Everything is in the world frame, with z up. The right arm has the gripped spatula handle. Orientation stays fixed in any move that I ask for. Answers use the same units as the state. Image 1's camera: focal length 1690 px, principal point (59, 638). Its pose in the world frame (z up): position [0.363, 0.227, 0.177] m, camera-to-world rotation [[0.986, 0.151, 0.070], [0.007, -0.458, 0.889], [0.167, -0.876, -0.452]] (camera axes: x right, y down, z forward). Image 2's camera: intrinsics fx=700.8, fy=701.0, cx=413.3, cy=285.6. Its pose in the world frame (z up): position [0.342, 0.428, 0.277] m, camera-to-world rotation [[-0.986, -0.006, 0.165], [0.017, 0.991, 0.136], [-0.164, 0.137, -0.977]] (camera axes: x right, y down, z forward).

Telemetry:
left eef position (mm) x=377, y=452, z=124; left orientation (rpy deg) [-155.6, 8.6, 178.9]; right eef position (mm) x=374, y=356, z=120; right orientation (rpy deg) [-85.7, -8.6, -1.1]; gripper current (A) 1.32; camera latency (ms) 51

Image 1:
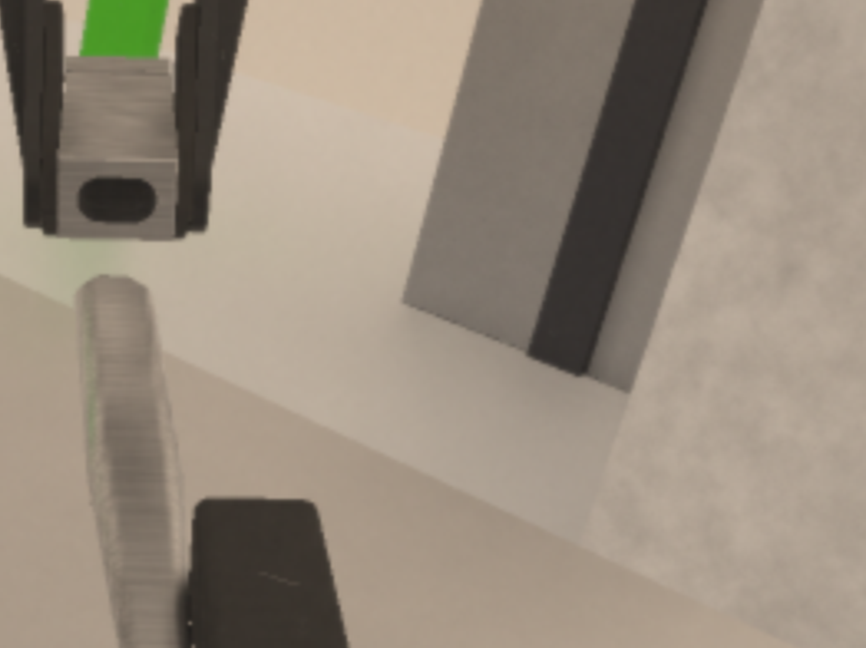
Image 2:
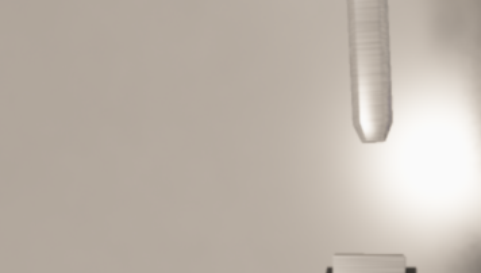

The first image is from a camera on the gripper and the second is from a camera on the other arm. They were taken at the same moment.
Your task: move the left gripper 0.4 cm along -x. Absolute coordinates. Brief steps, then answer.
Now at x=377, y=452, z=124
Move by x=-4, y=0, z=0
x: 377 - 4 = 373
y: 452 + 0 = 452
z: 124 + 0 = 124
Final answer: x=373, y=452, z=124

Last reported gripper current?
1.32 A
